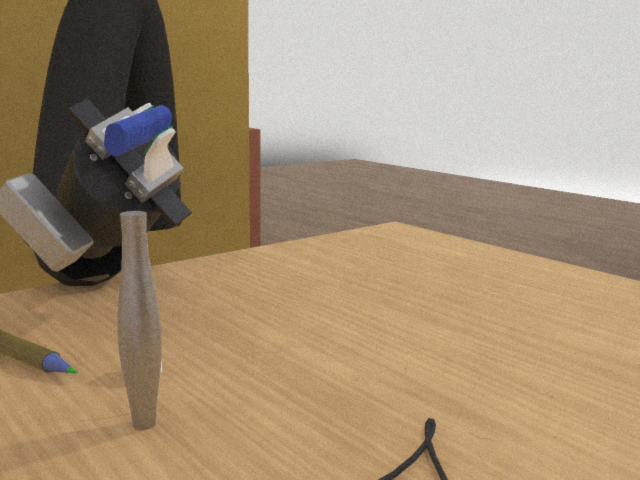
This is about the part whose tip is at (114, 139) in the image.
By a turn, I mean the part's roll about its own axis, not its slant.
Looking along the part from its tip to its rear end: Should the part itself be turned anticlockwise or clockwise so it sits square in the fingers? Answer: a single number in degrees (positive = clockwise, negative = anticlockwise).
30
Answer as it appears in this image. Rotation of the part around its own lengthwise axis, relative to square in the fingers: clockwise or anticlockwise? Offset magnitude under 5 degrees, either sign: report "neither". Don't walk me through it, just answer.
anticlockwise
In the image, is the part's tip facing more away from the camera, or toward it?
toward
